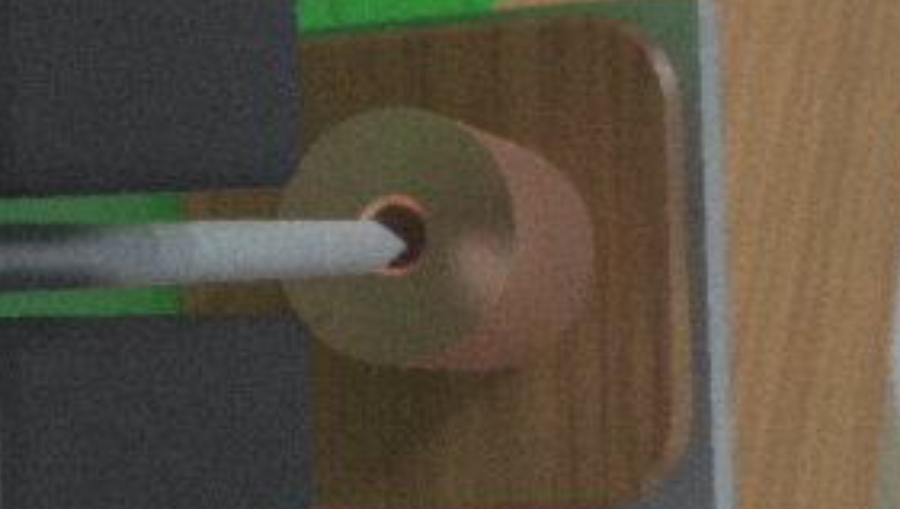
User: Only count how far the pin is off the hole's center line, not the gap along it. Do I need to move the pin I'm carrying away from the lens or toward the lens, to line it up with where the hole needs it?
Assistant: I need to move it away from the lens.
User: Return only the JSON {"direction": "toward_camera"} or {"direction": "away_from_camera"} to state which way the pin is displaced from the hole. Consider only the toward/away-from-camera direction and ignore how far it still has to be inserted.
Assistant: {"direction": "toward_camera"}
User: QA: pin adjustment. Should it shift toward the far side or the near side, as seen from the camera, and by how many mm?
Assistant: Far side, 2 mm
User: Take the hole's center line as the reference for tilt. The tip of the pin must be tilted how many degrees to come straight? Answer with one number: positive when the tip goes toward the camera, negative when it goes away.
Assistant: -3°
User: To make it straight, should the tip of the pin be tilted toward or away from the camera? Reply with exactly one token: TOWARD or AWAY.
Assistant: AWAY
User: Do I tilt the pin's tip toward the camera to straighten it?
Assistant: No.
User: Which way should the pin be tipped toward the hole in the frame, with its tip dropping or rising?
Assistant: dropping
